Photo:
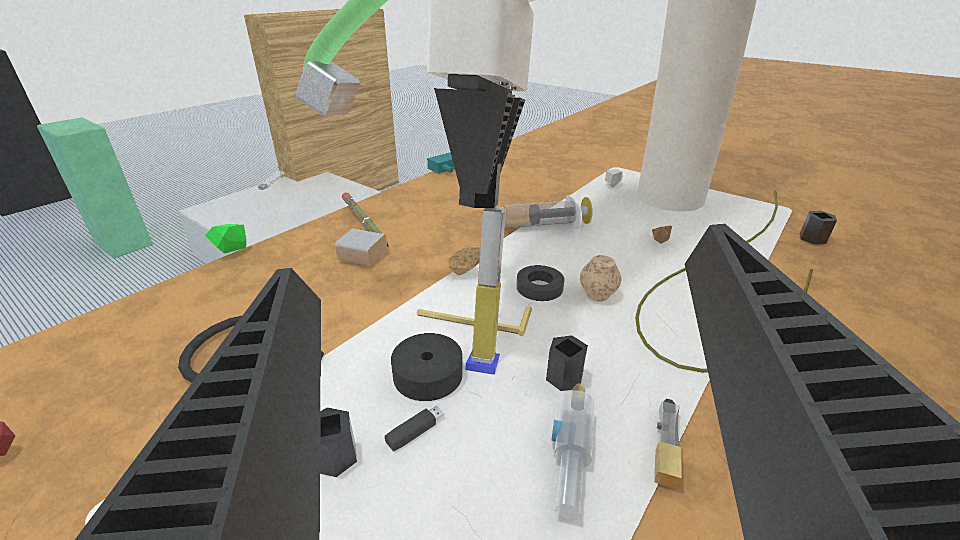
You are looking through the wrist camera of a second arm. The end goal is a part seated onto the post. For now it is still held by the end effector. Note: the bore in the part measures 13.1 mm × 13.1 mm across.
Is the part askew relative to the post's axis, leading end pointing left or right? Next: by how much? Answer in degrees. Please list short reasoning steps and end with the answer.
Leading end at (478, 204)
10 mm back along its center line: (479, 188)
If it were straight, that would be at (479, 188)
The difference has a component of 0.0 px left
At about 1.6 px/mm, that's 0.0 / 1.6 = 0.0 mm
Its back end leans asin(0.0 / 10) = 0° that way
Answer: 0°
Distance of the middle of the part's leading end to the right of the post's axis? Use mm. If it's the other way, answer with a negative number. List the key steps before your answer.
Leading end at (478, 204), post at (494, 207)
Gap along the axis ≈ 0.1 mm
Pushed straight on, it lands at (478, 205)
Its miss has a component of 16.2 px left
Scale that way ≈ 1.6 px/mm
Offset = 16.2 / 1.6 = 10.1 mm
Answer: -10.1
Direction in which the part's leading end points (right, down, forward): [-0.06, 0.95, 0.31]
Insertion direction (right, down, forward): [-0.06, 0.95, 0.31]
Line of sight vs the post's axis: 80°
